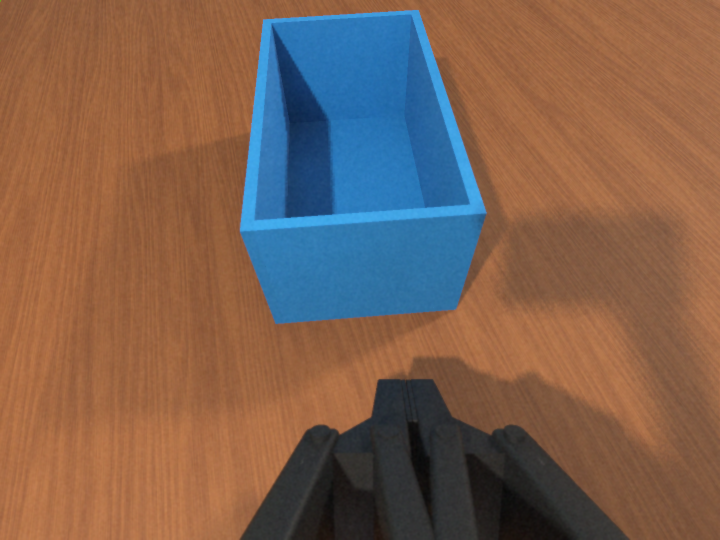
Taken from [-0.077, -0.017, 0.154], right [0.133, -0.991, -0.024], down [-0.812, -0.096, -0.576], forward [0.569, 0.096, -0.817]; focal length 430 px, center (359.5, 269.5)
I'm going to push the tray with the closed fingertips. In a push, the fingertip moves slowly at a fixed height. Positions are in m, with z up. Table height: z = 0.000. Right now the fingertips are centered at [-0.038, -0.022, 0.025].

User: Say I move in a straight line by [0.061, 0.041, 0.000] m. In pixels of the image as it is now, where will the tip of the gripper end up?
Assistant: [308, 243]

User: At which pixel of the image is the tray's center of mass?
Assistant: [353, 164]

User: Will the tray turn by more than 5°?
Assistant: Yes
